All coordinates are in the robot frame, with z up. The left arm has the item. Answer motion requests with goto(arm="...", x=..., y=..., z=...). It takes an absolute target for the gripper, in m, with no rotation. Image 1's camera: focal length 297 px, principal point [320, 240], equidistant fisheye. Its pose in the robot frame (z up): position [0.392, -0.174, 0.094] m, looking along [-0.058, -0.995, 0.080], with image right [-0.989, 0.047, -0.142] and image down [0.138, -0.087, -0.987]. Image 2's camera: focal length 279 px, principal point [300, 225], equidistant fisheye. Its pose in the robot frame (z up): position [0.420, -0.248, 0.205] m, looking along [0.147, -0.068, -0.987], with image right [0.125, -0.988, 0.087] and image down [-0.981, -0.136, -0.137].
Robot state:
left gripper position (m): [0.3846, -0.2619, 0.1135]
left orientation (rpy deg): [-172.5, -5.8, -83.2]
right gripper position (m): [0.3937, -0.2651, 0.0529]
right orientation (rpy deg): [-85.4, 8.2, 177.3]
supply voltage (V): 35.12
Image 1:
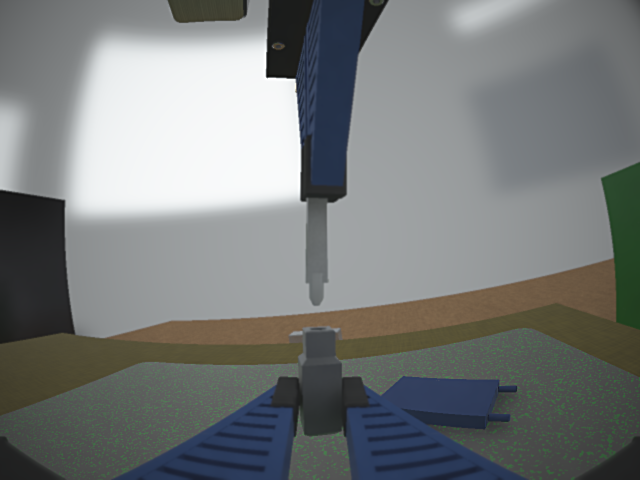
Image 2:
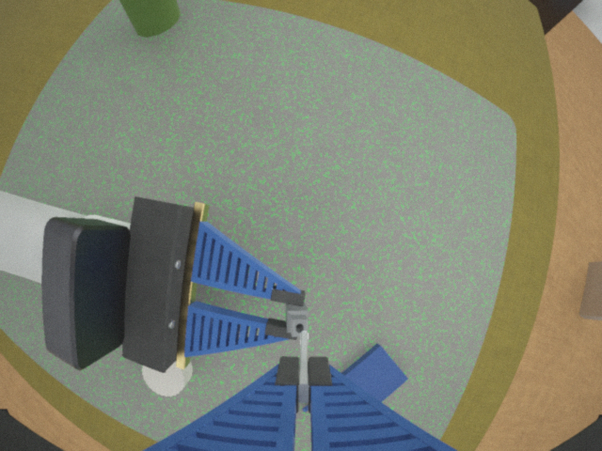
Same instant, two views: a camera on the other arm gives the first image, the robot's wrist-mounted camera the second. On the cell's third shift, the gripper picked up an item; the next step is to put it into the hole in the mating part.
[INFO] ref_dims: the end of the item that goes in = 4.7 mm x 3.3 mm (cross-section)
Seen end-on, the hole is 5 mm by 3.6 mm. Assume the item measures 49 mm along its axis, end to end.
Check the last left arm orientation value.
[-172.5, -5.8, -83.2]
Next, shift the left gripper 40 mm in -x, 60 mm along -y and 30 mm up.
goto(arm="left", x=0.3446, y=-0.3219, z=0.1435)
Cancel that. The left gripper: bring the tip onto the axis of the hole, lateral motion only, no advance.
goto(arm="left", x=0.3842, y=-0.2605, z=0.1135)
